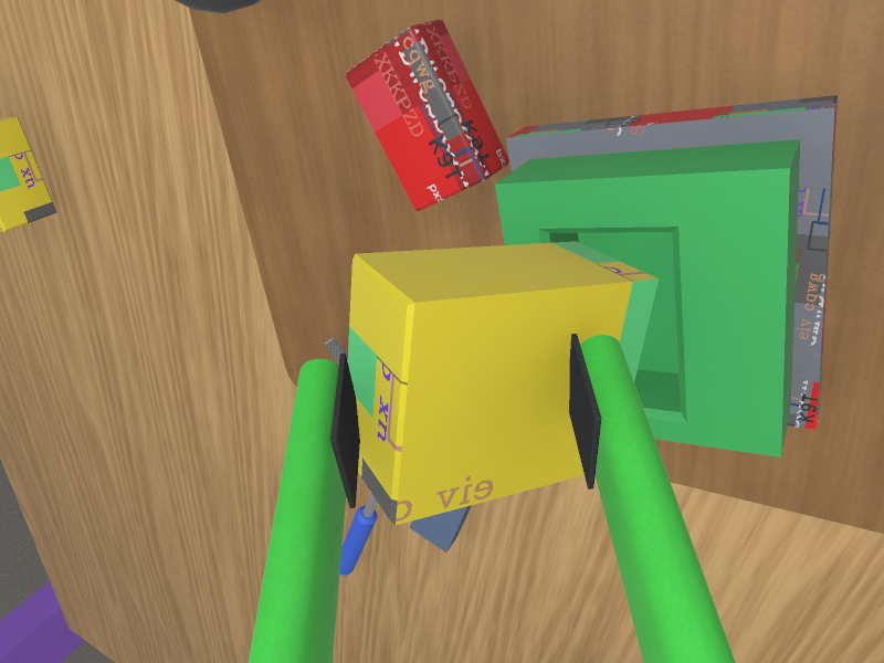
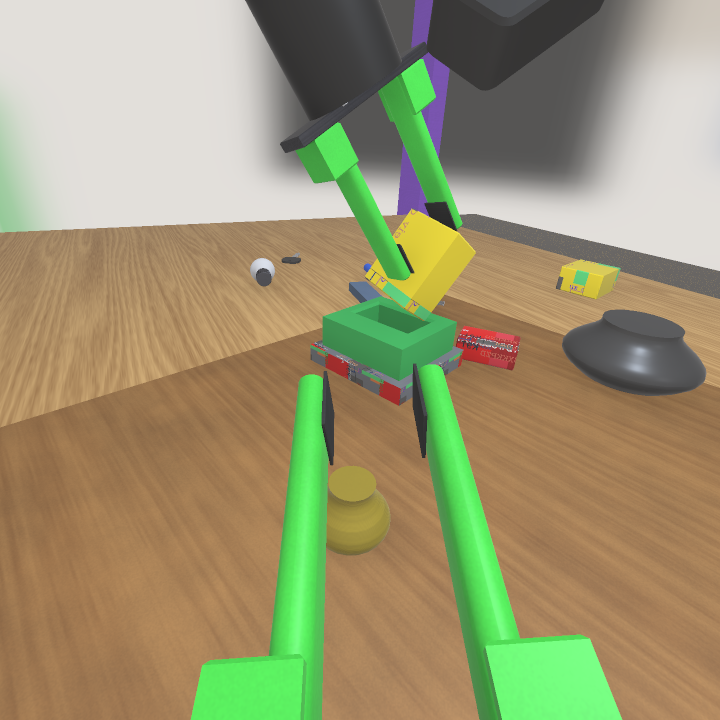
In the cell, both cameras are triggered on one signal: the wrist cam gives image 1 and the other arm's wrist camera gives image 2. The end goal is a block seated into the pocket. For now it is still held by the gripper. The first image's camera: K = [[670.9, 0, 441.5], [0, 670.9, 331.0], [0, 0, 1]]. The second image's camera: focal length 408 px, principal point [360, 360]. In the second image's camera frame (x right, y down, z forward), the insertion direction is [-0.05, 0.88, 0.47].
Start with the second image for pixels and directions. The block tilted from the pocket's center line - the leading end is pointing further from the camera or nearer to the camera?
nearer
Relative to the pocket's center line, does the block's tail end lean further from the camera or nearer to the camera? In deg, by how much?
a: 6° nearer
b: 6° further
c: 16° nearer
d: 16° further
d
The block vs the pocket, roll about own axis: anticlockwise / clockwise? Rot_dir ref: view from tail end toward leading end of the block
clockwise
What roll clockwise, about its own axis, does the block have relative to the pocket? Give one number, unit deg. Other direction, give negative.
+10
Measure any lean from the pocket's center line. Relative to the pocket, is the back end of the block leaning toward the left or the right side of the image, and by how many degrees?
Toward the right side, 31 degrees
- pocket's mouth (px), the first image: [613, 327]
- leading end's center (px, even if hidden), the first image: [597, 352]
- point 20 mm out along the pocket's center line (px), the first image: [589, 365]
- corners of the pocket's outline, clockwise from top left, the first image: [546, 235], [670, 234], [679, 416], [568, 402]
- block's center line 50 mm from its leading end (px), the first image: [420, 380]
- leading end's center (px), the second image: [393, 299]
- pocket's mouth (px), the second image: [392, 315]
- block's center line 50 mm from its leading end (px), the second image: [434, 243]
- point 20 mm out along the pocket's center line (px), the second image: [394, 291]
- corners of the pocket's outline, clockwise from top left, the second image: [353, 311], [379, 302], [431, 320], [407, 332]
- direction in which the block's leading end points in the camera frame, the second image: [-0.58, 0.79, 0.21]
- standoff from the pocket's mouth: 13.5 mm
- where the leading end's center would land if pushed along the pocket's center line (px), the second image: [392, 315]
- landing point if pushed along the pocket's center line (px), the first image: [613, 328]
